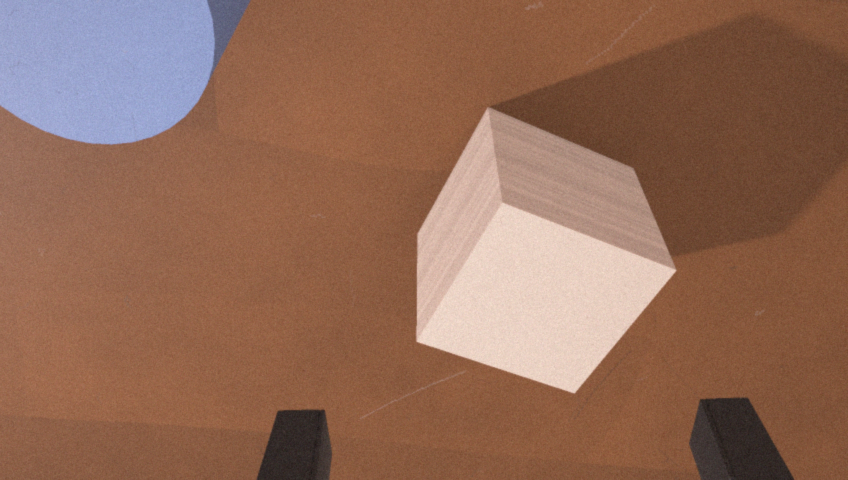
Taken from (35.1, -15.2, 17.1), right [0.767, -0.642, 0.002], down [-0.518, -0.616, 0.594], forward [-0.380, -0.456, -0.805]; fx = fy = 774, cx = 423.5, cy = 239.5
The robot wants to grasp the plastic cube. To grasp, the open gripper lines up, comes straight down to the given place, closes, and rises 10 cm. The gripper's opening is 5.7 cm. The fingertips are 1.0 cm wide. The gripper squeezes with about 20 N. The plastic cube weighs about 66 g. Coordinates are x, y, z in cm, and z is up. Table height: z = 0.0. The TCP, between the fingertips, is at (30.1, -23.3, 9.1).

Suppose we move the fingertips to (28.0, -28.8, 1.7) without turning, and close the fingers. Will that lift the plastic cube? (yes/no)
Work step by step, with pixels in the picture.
Open fingertips: (439, 351) and (646, 345)
Their height above the table: 1.7 cm
Way in: clear.
Between the pads: nothing. They close 0.4 cm to the side of it.
Answer: no
